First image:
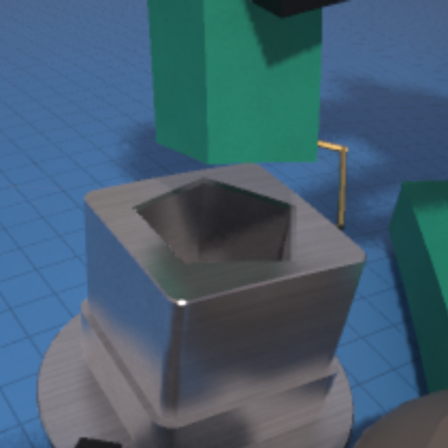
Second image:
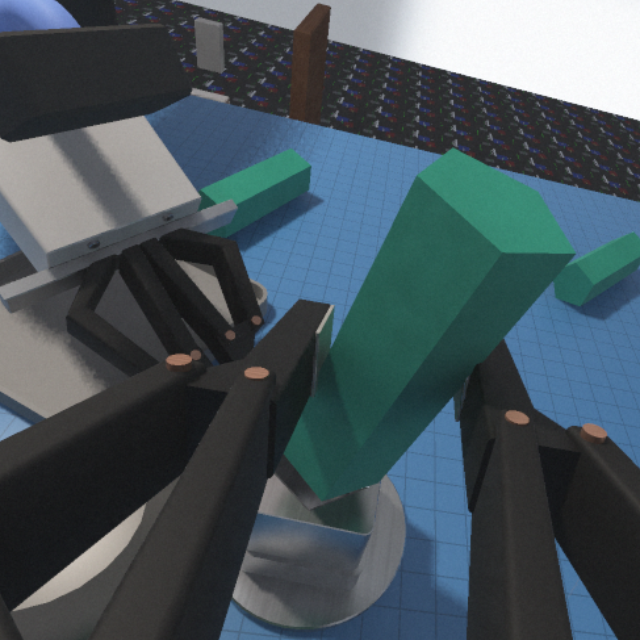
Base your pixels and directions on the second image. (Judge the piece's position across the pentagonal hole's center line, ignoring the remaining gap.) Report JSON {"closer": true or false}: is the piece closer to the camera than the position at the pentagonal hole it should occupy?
{"closer": true}
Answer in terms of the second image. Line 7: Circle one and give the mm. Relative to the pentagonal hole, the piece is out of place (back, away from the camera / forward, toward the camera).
Forward, toward the camera, 5.5 mm
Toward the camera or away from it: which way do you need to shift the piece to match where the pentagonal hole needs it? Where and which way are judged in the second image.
Away
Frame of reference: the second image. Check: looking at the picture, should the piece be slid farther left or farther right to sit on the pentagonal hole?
Farther left
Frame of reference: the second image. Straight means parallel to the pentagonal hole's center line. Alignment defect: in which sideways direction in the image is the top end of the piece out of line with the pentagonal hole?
Right
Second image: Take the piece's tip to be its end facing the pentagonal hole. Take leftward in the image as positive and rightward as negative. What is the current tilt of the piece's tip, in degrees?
12°
